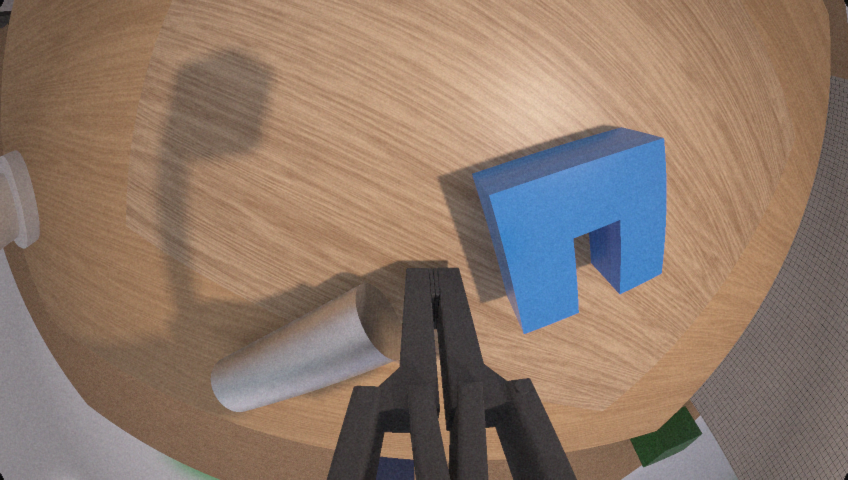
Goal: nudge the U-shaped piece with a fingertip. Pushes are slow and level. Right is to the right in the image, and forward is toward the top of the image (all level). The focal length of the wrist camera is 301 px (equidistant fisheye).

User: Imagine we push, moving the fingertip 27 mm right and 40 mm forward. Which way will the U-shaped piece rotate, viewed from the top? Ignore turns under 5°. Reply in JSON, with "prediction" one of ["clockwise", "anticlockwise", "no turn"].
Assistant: {"prediction": "clockwise"}

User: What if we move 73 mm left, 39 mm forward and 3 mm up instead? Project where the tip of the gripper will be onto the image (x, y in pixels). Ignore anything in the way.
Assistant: [248, 208]
